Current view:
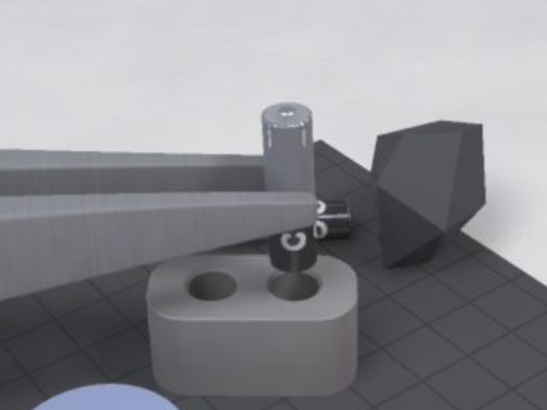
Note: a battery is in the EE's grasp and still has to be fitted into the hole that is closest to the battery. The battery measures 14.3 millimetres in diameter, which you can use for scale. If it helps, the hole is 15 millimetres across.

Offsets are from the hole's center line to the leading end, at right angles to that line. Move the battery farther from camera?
Yes
